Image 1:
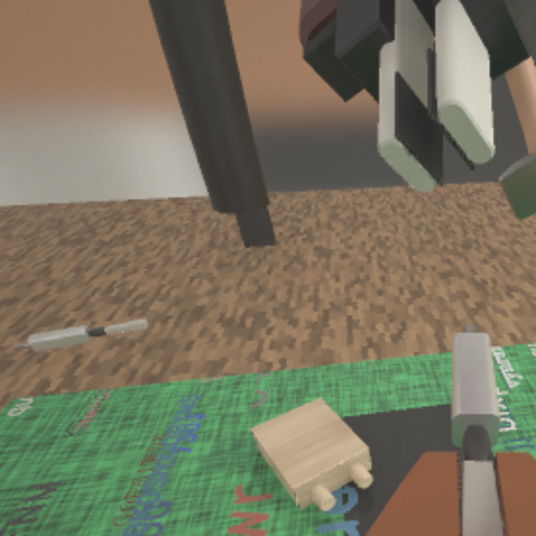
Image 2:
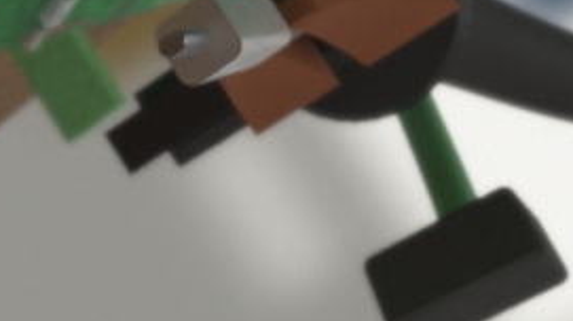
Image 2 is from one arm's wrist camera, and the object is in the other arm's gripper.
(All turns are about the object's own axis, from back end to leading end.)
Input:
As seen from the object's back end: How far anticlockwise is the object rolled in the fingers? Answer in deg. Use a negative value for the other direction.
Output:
0
